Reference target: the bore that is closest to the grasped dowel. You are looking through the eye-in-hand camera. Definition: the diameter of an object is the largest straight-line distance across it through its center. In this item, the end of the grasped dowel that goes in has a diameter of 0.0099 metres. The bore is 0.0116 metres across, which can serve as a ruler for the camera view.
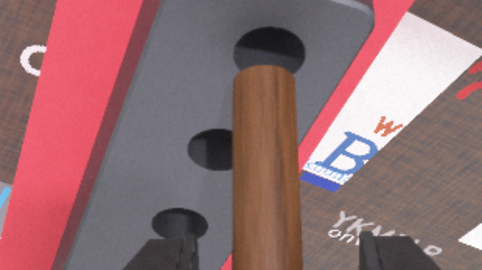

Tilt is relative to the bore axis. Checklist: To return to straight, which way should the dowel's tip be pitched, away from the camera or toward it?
The tip should be pitched 12.1° away from the camera.
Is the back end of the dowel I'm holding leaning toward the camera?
No.
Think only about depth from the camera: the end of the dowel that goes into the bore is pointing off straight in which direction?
Toward the camera
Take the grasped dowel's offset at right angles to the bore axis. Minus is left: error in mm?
-1 mm
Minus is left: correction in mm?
1 mm
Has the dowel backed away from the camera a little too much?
Yes
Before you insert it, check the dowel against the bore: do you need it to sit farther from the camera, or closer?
Closer
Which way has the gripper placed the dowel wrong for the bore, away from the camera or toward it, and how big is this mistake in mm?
Away from the camera, 3 mm.
